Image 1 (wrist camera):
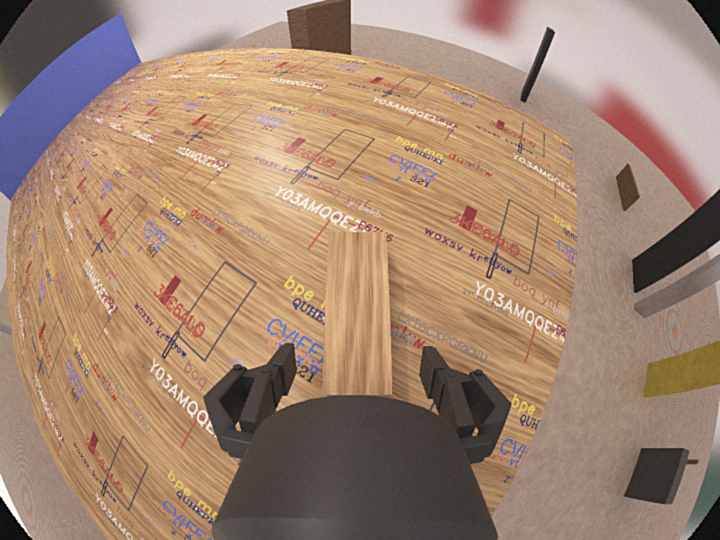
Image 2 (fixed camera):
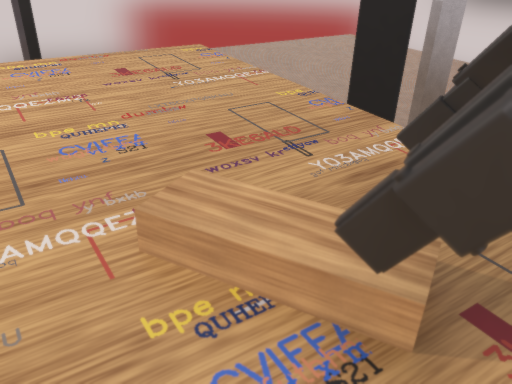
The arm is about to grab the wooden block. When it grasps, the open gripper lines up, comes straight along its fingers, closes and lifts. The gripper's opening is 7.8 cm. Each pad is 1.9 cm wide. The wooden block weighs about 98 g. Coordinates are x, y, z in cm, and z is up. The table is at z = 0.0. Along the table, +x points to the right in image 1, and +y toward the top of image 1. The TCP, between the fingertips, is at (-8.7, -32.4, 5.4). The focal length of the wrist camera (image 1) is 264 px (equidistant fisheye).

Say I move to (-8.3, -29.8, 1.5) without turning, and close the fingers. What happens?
It's held firmly, and lifts cleanly.

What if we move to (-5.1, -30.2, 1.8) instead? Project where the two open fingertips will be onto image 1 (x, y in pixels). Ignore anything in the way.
(353, 336) and (451, 335)

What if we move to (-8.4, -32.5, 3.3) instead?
(306, 363) and (418, 365)

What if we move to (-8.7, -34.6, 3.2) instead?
(301, 391) and (414, 393)

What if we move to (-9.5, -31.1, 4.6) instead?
(287, 339) and (404, 343)
